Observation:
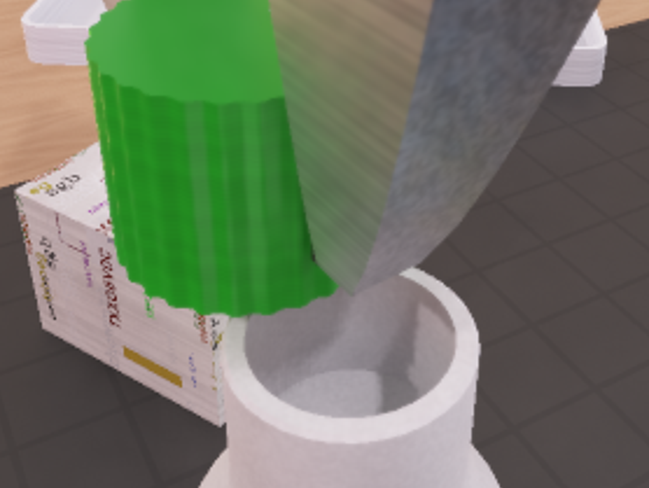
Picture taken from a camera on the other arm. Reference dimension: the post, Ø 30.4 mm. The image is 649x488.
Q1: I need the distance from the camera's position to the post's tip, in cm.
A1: 11.4 cm
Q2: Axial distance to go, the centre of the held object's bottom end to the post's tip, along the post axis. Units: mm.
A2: 1.2 mm
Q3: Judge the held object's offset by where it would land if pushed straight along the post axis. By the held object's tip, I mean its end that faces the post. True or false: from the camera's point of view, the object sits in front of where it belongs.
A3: False
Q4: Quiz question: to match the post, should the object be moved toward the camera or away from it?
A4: Toward it
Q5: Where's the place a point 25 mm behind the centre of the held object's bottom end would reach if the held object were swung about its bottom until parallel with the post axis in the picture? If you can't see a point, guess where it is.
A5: [241, 60]
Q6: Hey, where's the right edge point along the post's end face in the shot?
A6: [472, 327]
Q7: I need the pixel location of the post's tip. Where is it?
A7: [350, 334]
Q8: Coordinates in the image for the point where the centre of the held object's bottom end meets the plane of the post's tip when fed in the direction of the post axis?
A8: [252, 232]
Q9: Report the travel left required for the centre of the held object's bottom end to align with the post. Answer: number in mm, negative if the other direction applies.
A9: -12.0
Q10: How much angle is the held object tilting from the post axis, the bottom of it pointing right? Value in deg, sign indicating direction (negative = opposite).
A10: 0
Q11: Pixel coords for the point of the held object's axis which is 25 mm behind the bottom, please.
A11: [241, 60]
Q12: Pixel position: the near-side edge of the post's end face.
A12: [360, 433]
